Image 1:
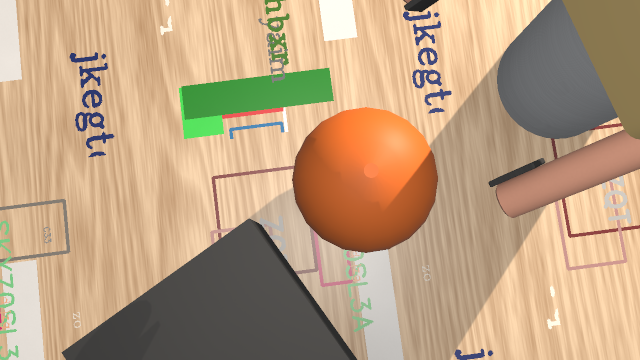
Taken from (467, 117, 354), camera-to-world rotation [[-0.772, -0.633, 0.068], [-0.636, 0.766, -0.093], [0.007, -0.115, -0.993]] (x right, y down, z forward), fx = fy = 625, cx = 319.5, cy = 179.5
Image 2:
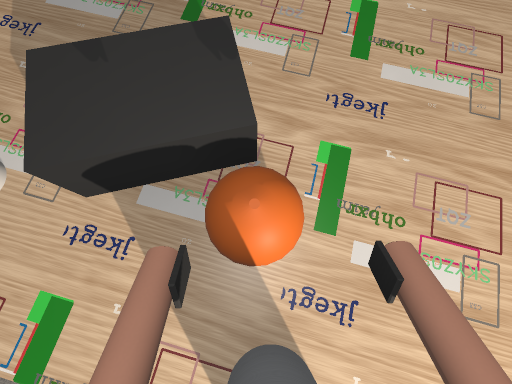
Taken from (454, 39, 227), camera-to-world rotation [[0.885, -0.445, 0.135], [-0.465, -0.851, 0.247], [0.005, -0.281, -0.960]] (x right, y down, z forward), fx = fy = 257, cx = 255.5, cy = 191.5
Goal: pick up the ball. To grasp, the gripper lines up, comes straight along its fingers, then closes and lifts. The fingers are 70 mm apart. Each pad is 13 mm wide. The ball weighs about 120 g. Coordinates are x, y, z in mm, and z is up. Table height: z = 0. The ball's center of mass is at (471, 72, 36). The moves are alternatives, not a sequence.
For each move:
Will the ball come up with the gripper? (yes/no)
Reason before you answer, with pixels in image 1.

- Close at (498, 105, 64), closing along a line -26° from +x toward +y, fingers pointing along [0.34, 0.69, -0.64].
Open fingertips: (252, 122) and (312, 259)
Their height above the table: 64 mm
Way in: clear.
Between the pads: nothing. They close 4 mm to the side of it.
Answer: no

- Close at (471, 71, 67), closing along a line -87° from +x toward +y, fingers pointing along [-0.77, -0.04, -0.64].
Open fingertips: (327, 231) and (416, 111)
Their height above the table: 67 mm
Way in: clear.
The fingers overlap it by 13 mm from their tips.
They meet a corner or a slope.
That's too steep for friction to hold.
Answer: no
